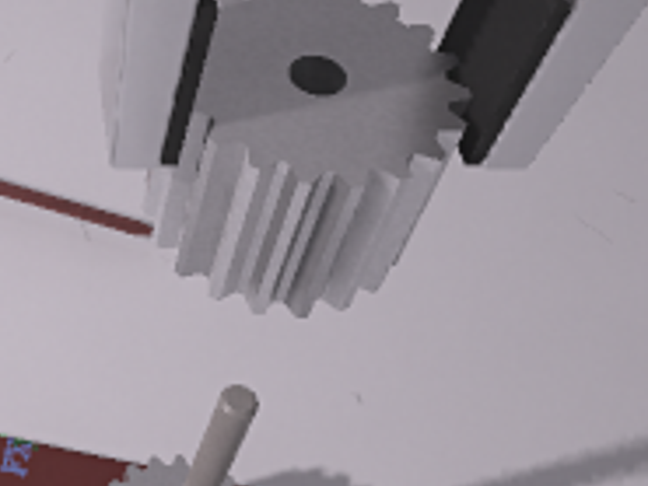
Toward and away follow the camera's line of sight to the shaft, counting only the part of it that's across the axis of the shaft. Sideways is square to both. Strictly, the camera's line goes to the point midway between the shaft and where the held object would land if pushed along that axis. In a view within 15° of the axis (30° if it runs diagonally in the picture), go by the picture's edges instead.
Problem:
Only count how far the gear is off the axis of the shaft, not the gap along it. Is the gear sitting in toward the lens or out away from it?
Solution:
out

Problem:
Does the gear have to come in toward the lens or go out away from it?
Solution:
in

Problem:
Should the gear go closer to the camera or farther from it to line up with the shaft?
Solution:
Closer

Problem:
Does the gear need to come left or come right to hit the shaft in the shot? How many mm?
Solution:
Right, 5.3 mm

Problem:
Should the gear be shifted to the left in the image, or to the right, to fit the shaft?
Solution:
It should be shifted to the right.

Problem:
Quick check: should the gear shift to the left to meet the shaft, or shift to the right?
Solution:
It should shift to the right.
